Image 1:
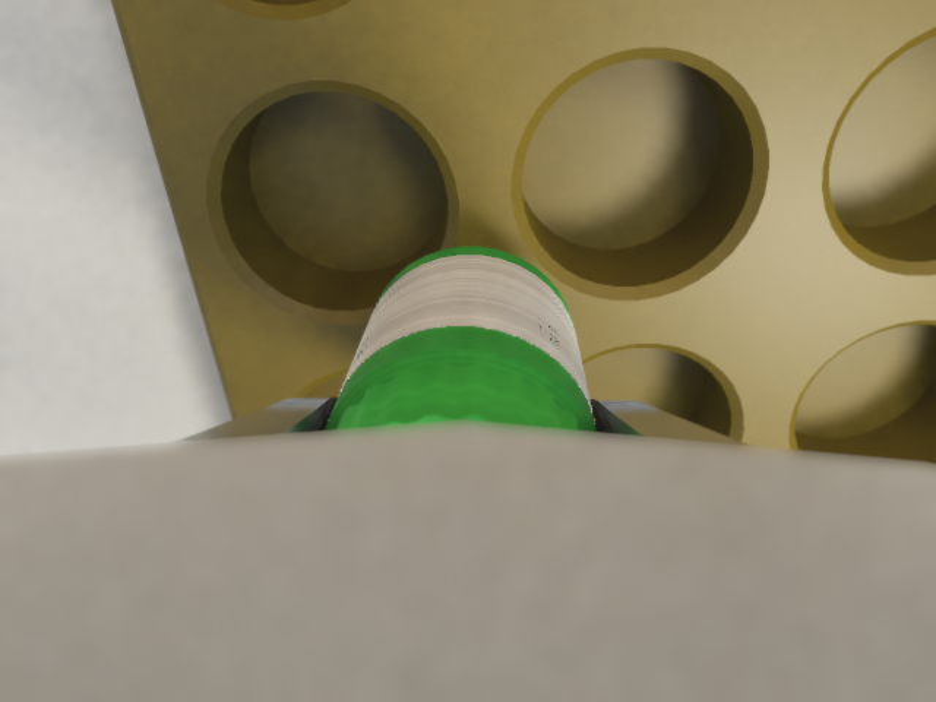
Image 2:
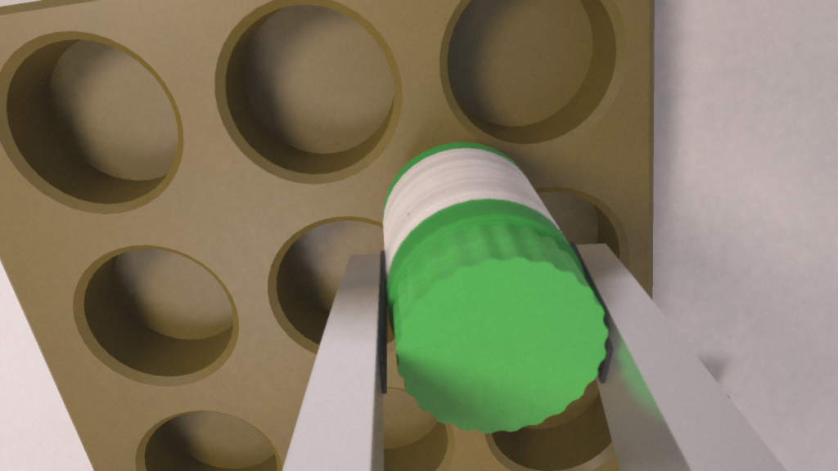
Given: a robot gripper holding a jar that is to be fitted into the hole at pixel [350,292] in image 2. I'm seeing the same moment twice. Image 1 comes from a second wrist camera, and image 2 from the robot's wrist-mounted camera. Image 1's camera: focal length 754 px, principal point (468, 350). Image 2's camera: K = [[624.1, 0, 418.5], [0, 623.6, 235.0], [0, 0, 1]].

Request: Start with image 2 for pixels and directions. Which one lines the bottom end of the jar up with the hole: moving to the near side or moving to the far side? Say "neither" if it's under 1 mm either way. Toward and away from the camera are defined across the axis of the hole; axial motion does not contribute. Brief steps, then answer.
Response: Image 2: leading end at (457, 211), hole at (350, 292)
Image 1: leading end at (472, 340), hole at (639, 184)
Let g be the gap along the axis, d the offset away from image 2's camera, and s the offset to the right in image 2
s ≈ 27.6 mm
In image 2 it looks -23.1 mm out along the axis: 0.47 g + 0.87 d - 0.15 s = -23.1
In image 1 it looks 4.8 mm out along the axis: 0.34 g - 0.69 d - 0.63 s = 4.8
Solving: g = 10.0 mm, d = -27.2 mm
Answer: Far side

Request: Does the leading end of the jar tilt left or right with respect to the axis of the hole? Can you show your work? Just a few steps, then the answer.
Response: Leading end at (457, 211)
50 mm back along its center line: (495, 329)
If it were straight, that would be at (482, 316)
The difference has a component of 13.6 px right
At about 5.88 px/mm, that's 13.6 / 5.88 = 2.3 mm
Its back end leans asin(2.3 / 50) = 3° that way, so its leading end points left
Answer: Left

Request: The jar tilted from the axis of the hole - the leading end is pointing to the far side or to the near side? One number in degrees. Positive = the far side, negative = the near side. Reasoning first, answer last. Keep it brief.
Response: If it were straight, the jar would be seen about 21° from end-on
It's seen about 25° from end-on
Its back end leans 25 - 21 = 4° to the far side, so its leading end points to the near side
Answer: -4

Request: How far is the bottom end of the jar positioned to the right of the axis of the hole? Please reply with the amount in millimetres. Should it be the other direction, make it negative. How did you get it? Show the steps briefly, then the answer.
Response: Leading end at (457, 211), hole at (350, 292)
Gap along the axis ≈ 9.8 mm
Pushed straight in, it lands at (454, 198)
Its miss has a component of 104.3 px right
Scale that way ≈ 3.78 px/mm
Offset = 104.3 / 3.78 = 27.6 mm
Answer: 27.6
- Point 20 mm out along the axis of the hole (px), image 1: (665, 221)
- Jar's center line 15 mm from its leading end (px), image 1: (468, 379)
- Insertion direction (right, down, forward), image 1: [0.00, -0.47, 0.88]
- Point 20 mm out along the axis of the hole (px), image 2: (344, 331)
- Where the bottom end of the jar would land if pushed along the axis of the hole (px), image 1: (471, 316)
